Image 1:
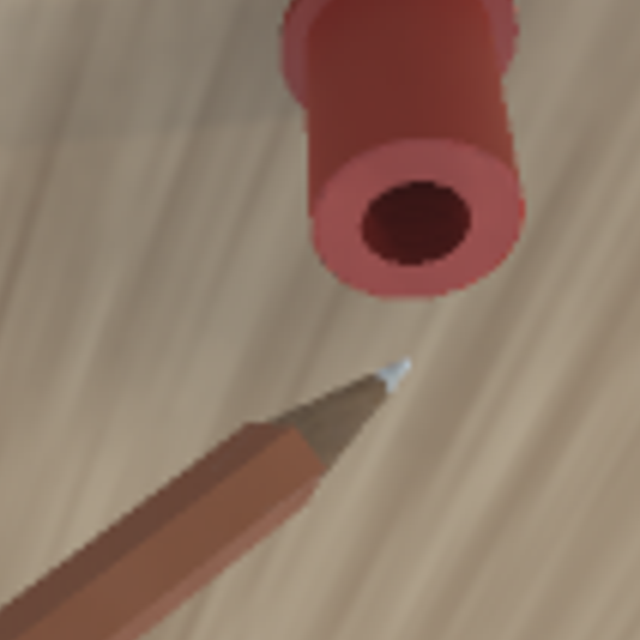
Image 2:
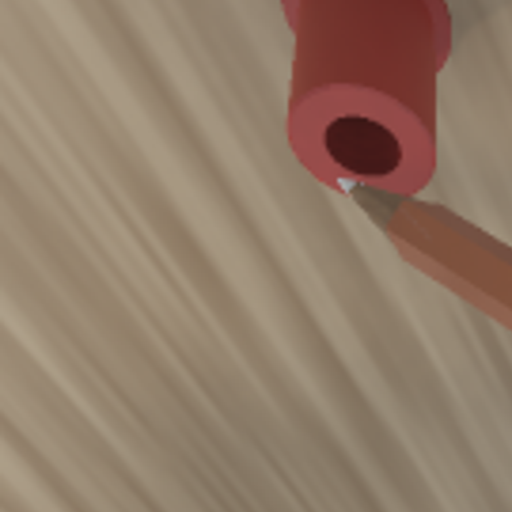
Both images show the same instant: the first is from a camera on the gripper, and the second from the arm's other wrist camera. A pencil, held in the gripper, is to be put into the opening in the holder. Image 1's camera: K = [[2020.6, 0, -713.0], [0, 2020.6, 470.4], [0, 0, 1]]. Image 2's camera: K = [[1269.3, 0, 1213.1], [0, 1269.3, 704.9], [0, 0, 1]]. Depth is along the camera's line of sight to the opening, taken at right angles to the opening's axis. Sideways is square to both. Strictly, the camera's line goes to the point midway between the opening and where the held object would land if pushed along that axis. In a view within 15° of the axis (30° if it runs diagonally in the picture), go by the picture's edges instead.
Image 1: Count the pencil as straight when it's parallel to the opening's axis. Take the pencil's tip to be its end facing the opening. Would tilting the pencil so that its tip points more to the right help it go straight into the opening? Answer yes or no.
no

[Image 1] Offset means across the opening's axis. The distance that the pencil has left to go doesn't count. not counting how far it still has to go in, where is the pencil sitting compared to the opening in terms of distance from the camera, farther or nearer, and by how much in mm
farther, 3.8 mm

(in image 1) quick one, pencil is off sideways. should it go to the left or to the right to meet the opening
to the right

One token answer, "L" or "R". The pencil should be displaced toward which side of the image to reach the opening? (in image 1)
R
